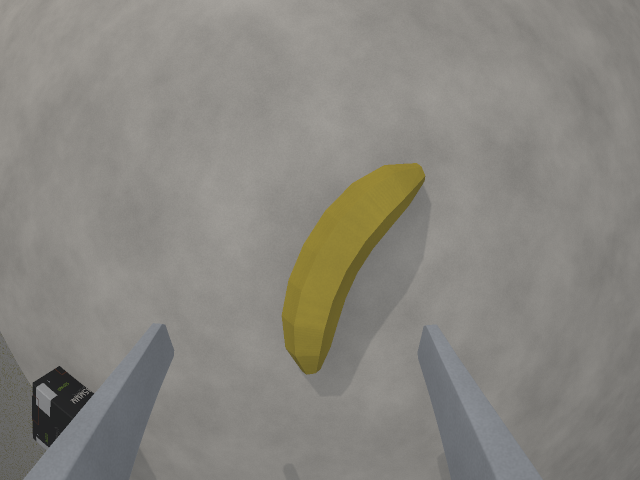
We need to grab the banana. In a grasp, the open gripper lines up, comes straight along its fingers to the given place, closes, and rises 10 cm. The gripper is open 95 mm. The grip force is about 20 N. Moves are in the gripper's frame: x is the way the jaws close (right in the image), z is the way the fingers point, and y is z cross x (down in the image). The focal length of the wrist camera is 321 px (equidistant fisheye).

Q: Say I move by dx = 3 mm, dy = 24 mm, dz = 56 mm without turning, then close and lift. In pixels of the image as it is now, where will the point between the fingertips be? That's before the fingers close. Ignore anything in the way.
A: (306, 305)

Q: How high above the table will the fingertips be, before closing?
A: 5 mm

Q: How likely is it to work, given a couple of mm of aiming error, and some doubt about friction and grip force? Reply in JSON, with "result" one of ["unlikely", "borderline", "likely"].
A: {"result": "likely"}

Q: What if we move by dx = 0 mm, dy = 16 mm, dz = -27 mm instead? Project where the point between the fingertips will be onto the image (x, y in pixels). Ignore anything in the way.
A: (289, 431)
